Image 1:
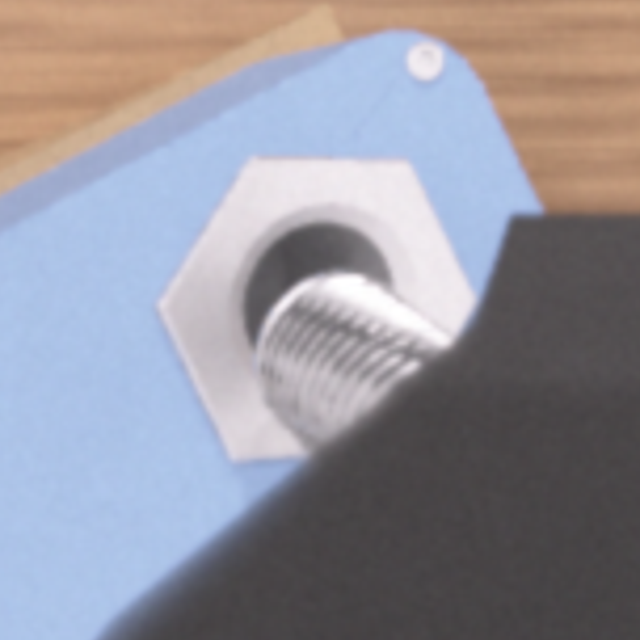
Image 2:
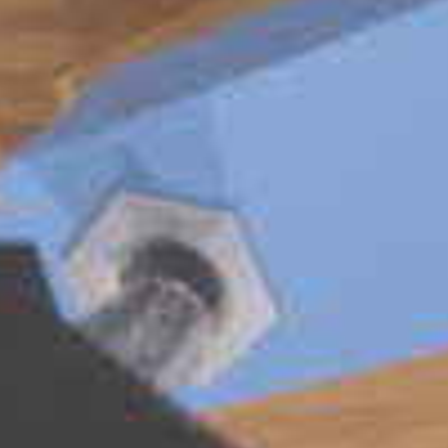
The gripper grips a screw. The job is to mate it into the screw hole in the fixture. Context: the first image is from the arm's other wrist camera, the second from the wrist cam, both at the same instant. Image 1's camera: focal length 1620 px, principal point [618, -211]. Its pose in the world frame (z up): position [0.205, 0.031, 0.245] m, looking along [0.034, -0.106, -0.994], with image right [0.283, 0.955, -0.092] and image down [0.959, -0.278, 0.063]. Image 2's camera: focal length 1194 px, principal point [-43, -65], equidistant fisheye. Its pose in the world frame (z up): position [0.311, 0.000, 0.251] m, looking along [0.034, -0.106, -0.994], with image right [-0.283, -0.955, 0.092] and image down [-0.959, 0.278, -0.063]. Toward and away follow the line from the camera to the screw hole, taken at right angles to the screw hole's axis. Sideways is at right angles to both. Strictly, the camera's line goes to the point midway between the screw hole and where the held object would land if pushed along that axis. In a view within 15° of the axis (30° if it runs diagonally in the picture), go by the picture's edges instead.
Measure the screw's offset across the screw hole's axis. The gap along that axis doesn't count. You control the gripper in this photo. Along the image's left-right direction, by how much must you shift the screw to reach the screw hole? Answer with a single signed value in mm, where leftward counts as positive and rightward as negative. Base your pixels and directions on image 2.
+2.3 mm
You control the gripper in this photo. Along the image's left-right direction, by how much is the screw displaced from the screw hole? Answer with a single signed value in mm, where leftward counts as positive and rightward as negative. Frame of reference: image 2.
-2.3 mm
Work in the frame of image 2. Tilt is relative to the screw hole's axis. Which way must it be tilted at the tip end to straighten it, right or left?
left
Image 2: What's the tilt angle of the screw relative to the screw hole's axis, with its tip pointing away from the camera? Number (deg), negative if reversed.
9
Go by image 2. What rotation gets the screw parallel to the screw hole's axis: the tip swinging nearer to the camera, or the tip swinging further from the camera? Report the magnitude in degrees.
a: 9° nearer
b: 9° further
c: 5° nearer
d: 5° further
a
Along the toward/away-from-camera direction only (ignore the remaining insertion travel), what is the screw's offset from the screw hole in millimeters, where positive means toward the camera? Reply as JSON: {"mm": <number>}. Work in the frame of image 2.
{"mm": 4.6}
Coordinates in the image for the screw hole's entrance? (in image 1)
[326, 303]
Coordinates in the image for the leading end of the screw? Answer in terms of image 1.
[329, 348]
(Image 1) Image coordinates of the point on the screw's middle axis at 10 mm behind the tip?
[366, 381]
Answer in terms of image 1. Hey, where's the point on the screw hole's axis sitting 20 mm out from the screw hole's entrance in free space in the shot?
[388, 317]
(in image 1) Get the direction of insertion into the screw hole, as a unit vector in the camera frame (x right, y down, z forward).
[-0.46, 0.20, 0.86]
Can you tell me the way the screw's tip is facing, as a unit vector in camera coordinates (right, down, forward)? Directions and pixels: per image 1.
[-0.49, 0.00, 0.87]
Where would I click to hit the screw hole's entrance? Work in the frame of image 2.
[164, 294]
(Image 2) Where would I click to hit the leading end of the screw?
[160, 328]
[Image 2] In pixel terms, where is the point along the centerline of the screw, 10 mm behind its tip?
[134, 350]
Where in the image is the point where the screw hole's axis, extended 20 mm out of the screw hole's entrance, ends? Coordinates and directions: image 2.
[119, 359]
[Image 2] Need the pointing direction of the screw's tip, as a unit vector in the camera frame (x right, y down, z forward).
[0.49, 0.00, 0.87]
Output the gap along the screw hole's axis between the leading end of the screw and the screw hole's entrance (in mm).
14.5 mm
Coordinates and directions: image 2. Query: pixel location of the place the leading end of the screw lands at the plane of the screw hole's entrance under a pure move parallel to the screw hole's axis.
[191, 281]
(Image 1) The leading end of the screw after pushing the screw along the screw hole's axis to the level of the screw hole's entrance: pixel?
[288, 335]
